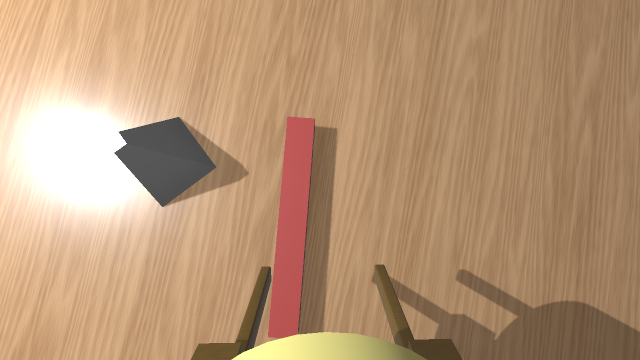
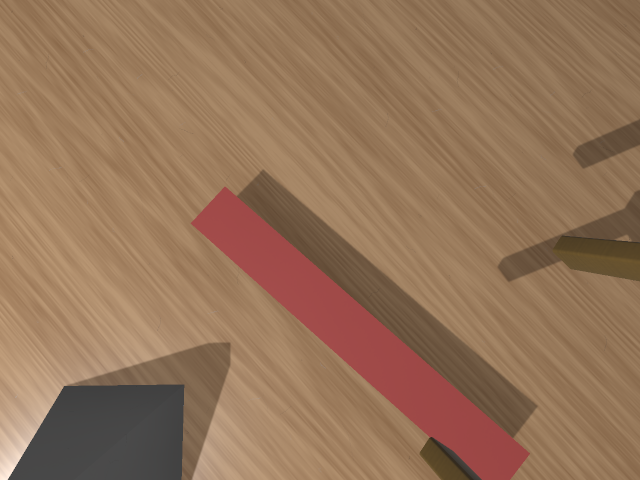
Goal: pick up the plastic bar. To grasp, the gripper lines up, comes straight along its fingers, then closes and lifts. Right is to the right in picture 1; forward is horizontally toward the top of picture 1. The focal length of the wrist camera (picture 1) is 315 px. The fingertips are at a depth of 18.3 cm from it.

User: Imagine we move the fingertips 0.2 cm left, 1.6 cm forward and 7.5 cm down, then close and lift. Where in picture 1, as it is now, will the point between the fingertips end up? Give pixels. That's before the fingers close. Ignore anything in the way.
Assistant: (319, 236)

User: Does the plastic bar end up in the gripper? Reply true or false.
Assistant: false

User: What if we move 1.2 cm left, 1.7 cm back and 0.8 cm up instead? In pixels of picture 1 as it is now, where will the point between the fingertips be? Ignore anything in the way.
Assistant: (300, 307)

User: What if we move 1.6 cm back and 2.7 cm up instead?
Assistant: (323, 316)

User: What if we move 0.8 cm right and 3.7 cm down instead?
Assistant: (333, 262)

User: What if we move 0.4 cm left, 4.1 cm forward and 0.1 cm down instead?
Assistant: (316, 202)
